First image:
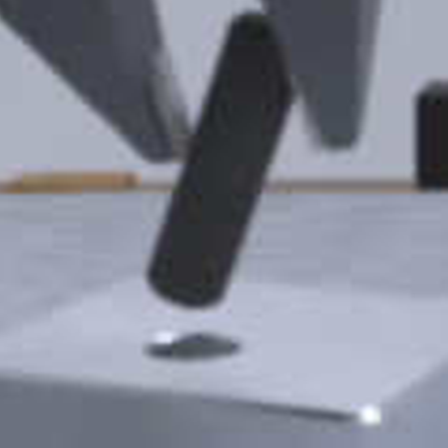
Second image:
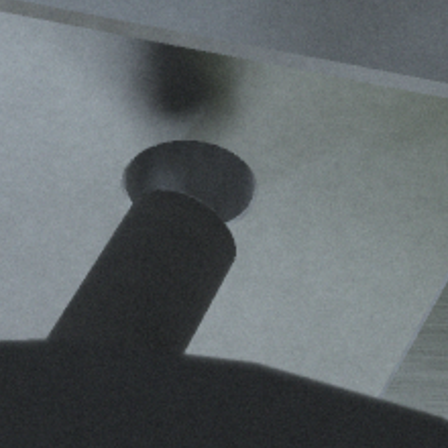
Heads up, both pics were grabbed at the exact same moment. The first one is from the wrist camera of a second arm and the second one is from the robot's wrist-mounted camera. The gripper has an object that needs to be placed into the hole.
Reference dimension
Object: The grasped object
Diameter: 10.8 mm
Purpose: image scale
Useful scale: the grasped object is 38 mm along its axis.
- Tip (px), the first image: [180, 296]
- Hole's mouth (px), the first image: [192, 346]
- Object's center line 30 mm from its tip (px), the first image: [254, 82]
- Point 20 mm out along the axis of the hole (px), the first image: [186, 199]
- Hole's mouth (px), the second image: [188, 188]
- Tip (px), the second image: [188, 223]
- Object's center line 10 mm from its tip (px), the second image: [143, 298]
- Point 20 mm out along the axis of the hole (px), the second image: [180, 351]
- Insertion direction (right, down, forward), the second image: [0.15, -0.63, 0.76]
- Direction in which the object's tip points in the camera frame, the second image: [0.50, -0.58, 0.65]
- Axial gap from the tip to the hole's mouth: 7.8 mm
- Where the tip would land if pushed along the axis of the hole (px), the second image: [191, 163]
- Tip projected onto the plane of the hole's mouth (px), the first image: [183, 354]
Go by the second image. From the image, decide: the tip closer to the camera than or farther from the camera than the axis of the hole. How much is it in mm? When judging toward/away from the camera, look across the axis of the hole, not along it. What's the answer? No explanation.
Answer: Closer, 3.5 mm
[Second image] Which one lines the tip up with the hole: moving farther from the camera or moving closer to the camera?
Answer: Farther
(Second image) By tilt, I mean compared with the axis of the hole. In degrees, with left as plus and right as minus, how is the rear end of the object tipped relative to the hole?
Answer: +21°
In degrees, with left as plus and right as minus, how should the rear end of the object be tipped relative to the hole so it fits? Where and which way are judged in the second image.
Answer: -21°
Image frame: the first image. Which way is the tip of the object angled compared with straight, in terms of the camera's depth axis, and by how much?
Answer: Away from the camera, 7°
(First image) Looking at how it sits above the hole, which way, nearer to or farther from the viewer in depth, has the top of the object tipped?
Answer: Toward the viewer
